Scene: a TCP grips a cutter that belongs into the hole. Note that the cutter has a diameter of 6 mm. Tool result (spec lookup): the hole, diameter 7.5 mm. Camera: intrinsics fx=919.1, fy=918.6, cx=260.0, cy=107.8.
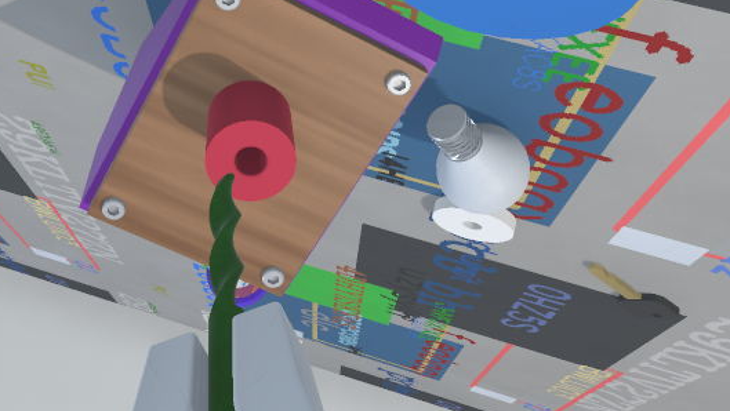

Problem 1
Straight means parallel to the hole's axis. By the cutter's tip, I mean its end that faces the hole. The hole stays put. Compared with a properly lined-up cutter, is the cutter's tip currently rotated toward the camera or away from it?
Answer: The tip is rotated 3.8° toward the camera.
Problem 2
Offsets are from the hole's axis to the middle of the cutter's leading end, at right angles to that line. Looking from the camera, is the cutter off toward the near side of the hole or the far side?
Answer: Near side
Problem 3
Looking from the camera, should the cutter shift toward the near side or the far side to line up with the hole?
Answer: Far side
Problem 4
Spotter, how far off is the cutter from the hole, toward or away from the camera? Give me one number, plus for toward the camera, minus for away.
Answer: +14 mm
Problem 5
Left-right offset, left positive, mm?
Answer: 6 mm
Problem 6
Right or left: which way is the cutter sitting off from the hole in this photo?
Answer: left
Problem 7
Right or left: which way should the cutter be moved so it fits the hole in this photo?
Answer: right
